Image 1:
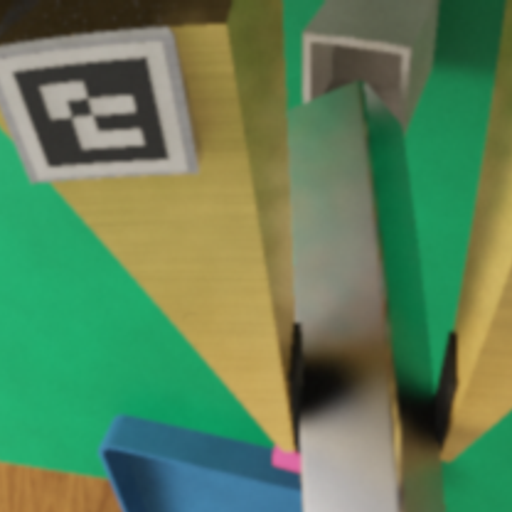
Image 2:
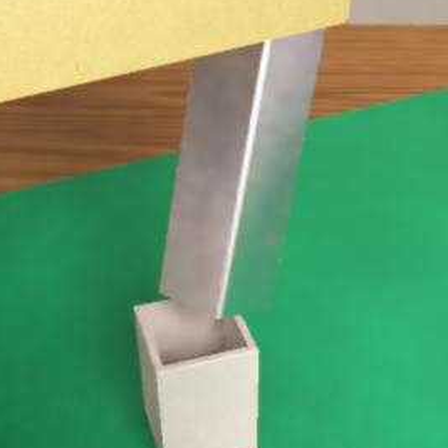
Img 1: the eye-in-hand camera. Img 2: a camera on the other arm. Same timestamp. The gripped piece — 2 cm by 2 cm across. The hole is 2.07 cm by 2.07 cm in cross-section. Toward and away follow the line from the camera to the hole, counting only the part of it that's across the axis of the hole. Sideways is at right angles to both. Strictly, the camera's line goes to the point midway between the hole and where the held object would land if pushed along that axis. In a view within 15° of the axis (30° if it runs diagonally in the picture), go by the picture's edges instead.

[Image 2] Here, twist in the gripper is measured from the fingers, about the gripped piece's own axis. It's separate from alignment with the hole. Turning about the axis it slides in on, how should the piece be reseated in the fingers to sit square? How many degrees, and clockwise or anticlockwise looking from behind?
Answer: 30 degrees clockwise
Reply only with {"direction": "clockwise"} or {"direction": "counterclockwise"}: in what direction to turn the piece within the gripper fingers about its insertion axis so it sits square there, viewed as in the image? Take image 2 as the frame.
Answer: {"direction": "clockwise"}
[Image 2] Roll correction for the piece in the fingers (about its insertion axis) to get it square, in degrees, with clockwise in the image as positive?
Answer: 30°
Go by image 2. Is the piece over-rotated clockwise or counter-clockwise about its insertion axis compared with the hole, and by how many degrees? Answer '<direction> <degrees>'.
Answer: counter-clockwise 30
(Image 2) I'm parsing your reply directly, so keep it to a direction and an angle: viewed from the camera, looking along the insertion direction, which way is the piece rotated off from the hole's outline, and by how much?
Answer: counterclockwise 30°
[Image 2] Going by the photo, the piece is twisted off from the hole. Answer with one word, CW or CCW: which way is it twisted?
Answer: CCW
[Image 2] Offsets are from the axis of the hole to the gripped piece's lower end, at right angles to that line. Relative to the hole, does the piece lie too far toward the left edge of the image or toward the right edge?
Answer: It lies too far toward the right edge.
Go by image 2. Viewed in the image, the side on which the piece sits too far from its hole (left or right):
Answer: Right
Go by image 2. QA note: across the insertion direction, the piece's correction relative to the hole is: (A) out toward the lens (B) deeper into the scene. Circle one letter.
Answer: A
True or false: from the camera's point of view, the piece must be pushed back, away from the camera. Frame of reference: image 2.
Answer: False
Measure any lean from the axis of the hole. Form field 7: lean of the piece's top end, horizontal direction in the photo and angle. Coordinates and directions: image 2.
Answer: Right, 11°
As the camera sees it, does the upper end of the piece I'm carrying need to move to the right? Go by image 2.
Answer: No
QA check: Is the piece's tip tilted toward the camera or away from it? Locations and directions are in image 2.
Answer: The tip is tilted 22° toward the camera.
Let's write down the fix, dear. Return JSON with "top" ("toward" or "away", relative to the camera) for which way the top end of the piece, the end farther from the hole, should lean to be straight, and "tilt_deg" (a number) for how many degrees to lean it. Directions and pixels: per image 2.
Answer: {"top": "toward", "tilt_deg": 22}
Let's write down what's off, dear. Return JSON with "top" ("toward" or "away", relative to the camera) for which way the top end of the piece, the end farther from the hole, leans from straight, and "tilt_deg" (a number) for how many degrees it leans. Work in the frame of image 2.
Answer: {"top": "away", "tilt_deg": 22}
